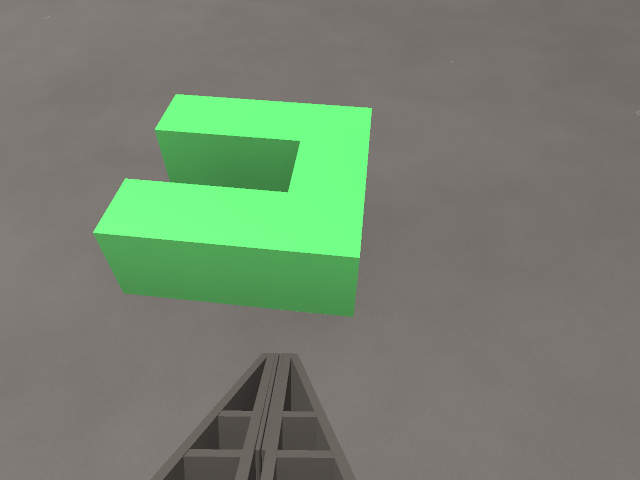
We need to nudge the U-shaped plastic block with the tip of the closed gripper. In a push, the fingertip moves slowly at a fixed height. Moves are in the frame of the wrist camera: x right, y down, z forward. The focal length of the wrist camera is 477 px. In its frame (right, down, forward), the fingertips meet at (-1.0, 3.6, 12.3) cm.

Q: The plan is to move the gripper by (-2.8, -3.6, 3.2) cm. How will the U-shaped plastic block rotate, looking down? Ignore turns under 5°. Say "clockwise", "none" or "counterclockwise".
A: clockwise
